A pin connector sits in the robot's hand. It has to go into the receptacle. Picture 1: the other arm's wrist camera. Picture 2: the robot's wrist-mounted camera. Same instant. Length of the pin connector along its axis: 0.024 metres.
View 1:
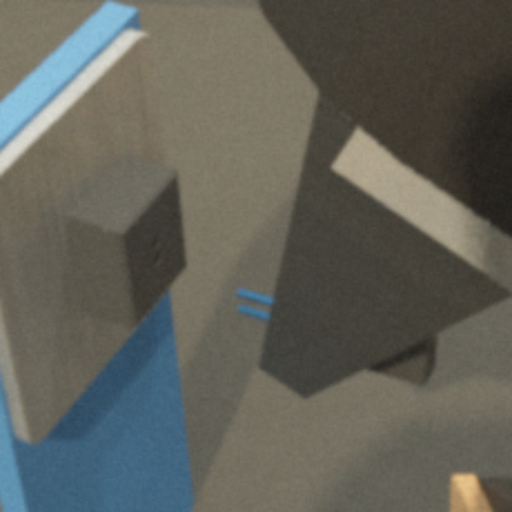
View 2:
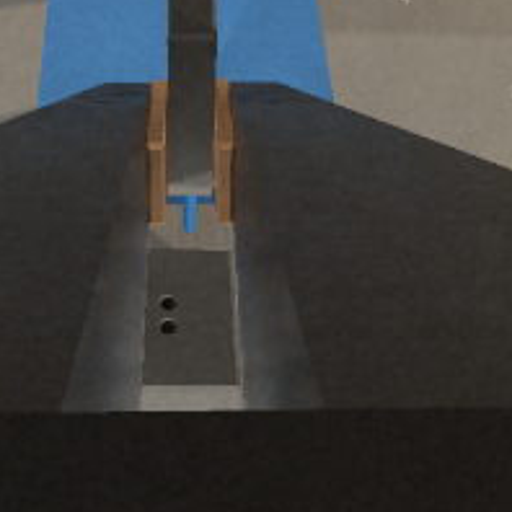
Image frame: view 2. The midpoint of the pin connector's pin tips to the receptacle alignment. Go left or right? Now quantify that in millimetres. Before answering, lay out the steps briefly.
Tip at [189, 216], receptacle at [168, 314]
Gap along the axis ≈ 11.9 mm
Pushed straight in, it lands at [182, 296]
Its miss has a component of 12.3 px right
Scale that way ≈ 10.71 px/mm
Offset = 12.3 / 10.71 = 1.1 mm
=> Left, 1.1 mm

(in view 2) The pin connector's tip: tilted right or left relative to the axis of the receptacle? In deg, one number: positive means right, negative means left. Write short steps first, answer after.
Tip at [189, 216]
20 mm back along its center line: [191, 47]
If it were straight, that would be at [205, 47]
The difference has a component of 13.6 px left
At about 13.28 px/mm, that's 13.6 / 13.28 = 1.0 mm
Its back end leans asin(1.0 / 20) = 3° that way, so its tip points right
=> +3

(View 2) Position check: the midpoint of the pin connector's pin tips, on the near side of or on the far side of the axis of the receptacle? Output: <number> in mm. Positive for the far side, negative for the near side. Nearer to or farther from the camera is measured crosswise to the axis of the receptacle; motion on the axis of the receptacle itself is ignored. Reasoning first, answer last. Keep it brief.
View 2: tip at [189, 216], receptacle at [168, 314]
View 1: tip at [239, 300], receptacle at [156, 250]
Let g be the gap along the axis, d the offset away from view 2's camera, and s the offset to the right in view 2
s ≈ 1.1 mm
In view 2 it looks 8.4 mm out along the axis: 0.56 g + 0.83 d - 0.01 s = 8.4
In view 1 it looks 10.9 mm out along the axis: 0.9 g + 0.29 d - 0.33 s = 10.9
Solving: g = 11.8 mm, d = 2.2 mm
=> +2.2
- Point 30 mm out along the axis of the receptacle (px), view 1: [386, 328]
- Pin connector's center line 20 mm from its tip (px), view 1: [399, 348]
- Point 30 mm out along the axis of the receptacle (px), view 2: [186, 83]
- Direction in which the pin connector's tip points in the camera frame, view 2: [-0.02, 0.75, 0.67]
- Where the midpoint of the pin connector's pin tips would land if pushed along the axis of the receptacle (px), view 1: [152, 270]
